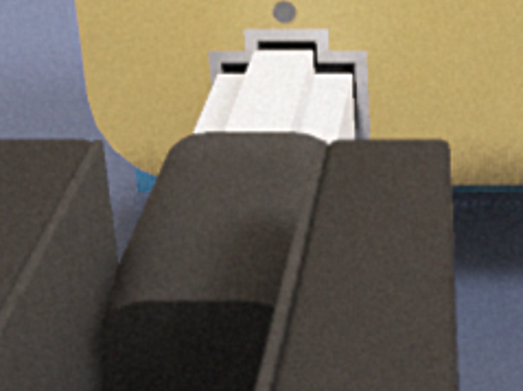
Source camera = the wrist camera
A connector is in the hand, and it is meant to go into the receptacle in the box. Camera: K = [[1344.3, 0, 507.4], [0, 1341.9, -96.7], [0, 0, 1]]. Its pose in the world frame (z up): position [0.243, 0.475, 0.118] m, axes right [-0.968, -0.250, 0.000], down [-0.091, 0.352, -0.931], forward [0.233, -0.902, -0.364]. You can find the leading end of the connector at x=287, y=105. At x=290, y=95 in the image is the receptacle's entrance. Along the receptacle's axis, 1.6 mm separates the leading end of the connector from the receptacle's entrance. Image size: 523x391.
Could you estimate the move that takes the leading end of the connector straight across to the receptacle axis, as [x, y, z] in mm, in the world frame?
[0.0, 0.0, 0.1]

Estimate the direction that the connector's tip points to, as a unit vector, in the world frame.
[0.25, -0.97, 0.00]

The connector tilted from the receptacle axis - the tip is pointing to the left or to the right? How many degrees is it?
0°

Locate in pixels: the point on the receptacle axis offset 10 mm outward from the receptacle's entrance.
x=272, y=156

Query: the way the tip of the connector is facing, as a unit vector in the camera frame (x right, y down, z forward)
[0.00, -0.36, 0.93]

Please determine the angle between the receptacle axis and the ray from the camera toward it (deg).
31°

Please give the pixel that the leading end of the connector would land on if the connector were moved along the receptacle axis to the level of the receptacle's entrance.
x=290, y=96
